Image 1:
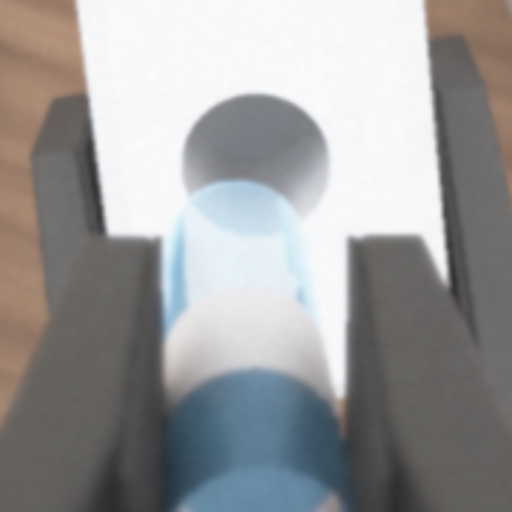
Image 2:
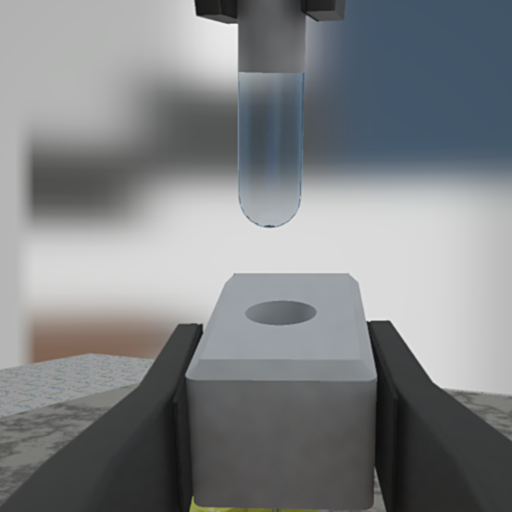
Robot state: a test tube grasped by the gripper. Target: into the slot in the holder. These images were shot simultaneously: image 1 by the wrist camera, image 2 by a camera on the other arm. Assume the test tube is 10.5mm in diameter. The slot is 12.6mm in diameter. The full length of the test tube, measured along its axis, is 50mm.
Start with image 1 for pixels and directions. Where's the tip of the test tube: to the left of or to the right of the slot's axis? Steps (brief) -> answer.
Tip at [234, 228], slot at [255, 165]
Gap along the axis ≈ 15.3 mm
Pushed straight in, it lands at [236, 167]
Its miss has a component of 19.4 px to the left
Scale that way ≈ 12.13 px/mm
Offset = 19.4 / 12.13 = 1.6 mm
=> Left
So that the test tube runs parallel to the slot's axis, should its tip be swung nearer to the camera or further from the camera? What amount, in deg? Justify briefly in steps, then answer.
Tip at [234, 228]
30 mm back along its center line: [248, 397]
If it were straight, that would be at [230, 391]
The difference has a component of 6.0 px further from the camera
At about 15.12 px/mm, that's 6.0 / 15.12 = 0.4 mm
Its back end leans asin(0.4 / 30) = 1° that way, so its tip points nearer to the camera
=> Further, 1°
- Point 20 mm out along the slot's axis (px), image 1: [256, 248]
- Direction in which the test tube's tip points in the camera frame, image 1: [-0.02, -0.26, 0.96]
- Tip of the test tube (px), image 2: [269, 226]
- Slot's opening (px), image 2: [280, 312]
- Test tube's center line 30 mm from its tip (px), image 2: [271, 38]
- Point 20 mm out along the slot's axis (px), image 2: [278, 199]
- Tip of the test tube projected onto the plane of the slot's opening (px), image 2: [271, 312]
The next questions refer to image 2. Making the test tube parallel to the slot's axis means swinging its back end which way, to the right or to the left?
Left
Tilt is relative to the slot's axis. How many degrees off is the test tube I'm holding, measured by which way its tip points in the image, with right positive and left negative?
-2°
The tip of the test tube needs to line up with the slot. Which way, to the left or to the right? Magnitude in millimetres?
Right, 1.6 mm
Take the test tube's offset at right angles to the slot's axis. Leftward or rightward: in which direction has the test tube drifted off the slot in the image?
Leftward
